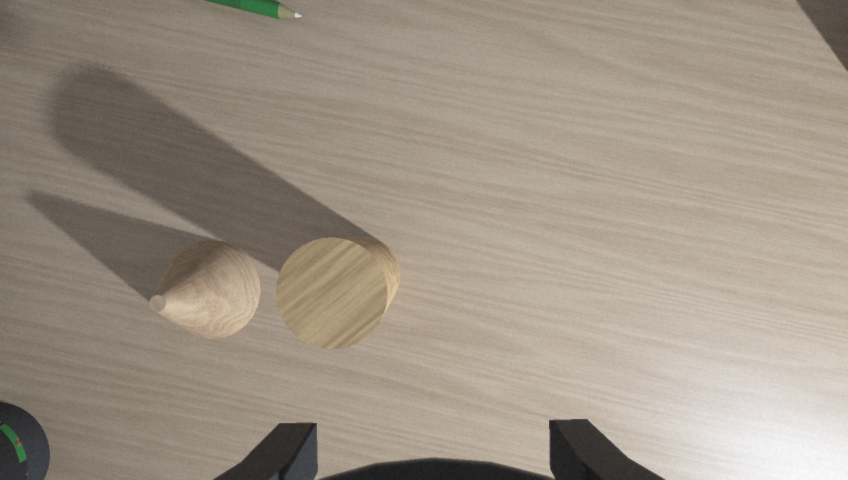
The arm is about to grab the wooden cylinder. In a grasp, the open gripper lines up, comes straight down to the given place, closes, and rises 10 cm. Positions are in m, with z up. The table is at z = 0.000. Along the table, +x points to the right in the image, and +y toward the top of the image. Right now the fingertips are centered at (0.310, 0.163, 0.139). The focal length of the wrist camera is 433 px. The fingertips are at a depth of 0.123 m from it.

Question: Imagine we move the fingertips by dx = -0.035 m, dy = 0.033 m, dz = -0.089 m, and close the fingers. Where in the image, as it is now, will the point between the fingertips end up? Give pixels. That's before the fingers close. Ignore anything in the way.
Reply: (360, 289)

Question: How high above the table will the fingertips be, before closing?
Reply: 0.050 m

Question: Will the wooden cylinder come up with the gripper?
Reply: Yes
